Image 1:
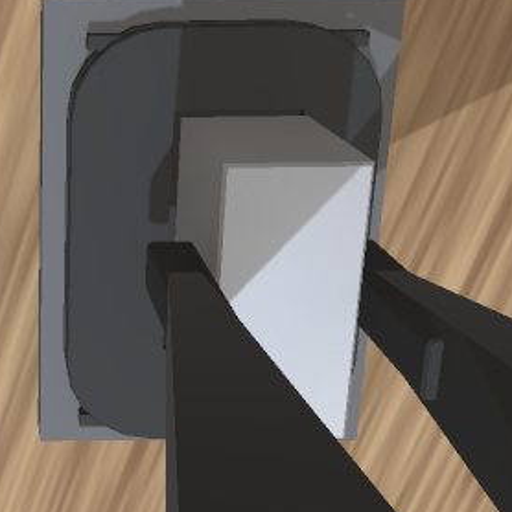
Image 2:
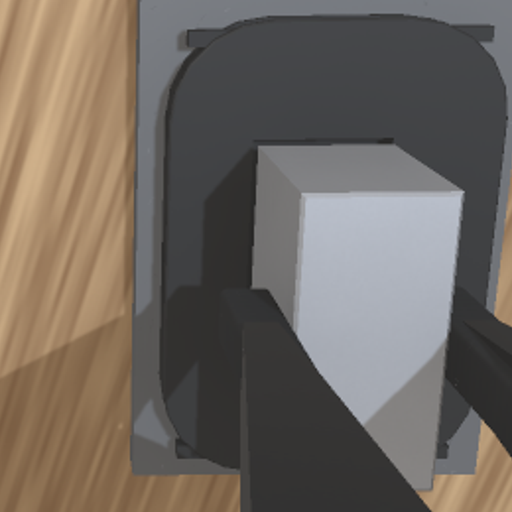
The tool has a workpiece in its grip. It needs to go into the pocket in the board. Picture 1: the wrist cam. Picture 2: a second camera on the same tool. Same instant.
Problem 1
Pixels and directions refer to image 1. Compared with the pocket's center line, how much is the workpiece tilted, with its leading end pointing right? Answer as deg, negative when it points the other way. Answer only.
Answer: 0
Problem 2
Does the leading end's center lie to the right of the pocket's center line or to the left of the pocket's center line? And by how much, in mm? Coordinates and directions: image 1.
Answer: 0 mm
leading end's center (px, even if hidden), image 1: (235, 238)
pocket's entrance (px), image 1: (230, 233)
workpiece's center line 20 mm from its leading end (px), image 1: (263, 276)
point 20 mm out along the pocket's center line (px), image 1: (258, 271)
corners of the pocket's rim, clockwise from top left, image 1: (174, 110), (304, 109), (284, 348), (162, 349)
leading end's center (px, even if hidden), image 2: (316, 276)
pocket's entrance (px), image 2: (314, 272)
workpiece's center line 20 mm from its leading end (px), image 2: (346, 316)
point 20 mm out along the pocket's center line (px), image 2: (344, 311)
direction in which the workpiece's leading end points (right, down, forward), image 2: [0.04, -0.27, 0.96]
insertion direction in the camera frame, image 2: [0.03, -0.27, 0.96]
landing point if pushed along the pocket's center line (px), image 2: (313, 272)
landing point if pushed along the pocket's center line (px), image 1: (232, 234)
